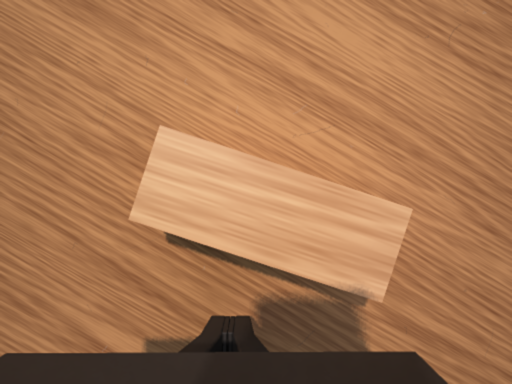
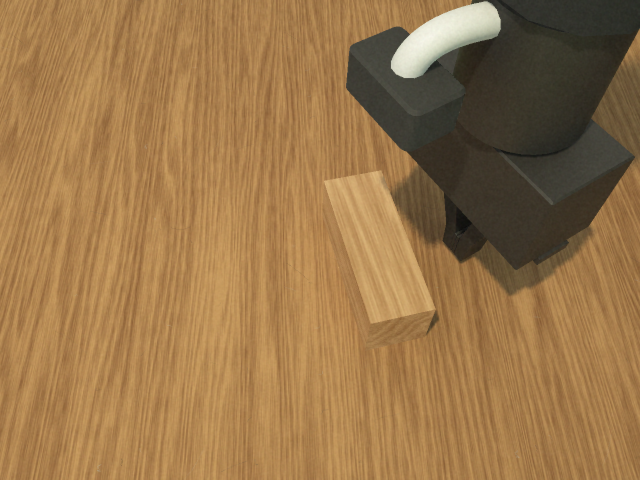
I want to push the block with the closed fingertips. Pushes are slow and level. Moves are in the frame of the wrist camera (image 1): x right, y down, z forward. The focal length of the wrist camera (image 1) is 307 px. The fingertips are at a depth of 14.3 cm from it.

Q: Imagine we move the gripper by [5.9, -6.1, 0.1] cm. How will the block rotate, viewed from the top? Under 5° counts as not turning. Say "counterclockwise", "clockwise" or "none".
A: counterclockwise

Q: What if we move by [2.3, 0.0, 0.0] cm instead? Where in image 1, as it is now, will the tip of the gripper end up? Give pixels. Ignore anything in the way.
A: [278, 333]
